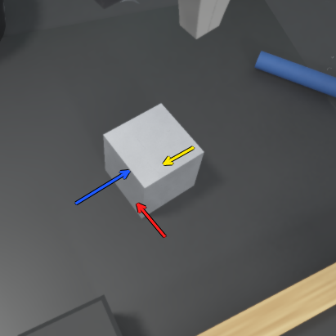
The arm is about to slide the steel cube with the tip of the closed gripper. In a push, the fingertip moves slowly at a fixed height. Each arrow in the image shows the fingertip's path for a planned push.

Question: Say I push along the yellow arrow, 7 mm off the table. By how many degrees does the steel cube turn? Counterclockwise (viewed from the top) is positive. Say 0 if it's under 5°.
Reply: 0
